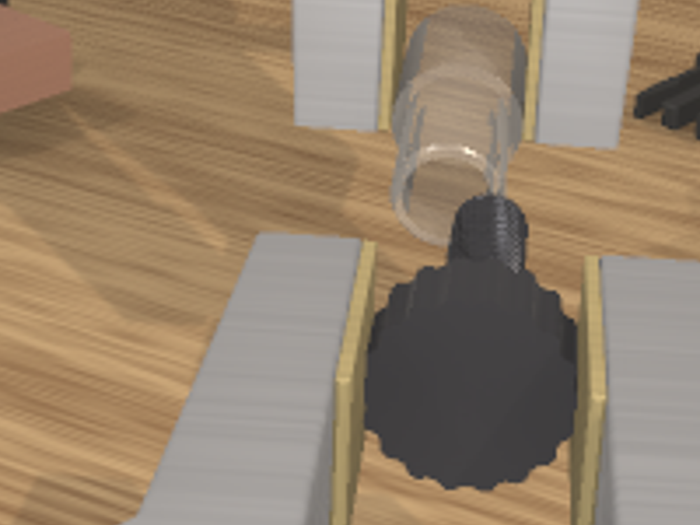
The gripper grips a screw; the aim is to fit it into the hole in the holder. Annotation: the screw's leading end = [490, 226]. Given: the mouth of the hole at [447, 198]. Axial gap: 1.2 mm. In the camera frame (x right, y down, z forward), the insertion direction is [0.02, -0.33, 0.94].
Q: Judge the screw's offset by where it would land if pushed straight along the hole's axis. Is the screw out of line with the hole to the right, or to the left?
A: right
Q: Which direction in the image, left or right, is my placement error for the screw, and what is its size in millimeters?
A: Right, 4.8 mm
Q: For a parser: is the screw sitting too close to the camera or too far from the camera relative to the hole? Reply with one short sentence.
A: It is too far from the camera.
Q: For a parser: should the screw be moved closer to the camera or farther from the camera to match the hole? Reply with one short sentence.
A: It should be moved closer to the camera.
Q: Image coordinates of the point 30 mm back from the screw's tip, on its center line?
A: [470, 386]
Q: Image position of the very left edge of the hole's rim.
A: [402, 193]
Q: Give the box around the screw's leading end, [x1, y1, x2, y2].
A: [453, 192, 527, 259]
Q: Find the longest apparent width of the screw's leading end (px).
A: 74 px
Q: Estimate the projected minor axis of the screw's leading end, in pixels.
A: 66 px
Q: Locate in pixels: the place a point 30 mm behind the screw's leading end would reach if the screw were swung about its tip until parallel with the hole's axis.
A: [476, 391]
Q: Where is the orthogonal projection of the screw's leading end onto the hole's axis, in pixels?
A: [446, 203]
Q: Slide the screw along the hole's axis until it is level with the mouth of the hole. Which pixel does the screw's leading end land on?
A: [490, 220]
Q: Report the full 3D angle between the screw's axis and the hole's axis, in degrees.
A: 1 degree
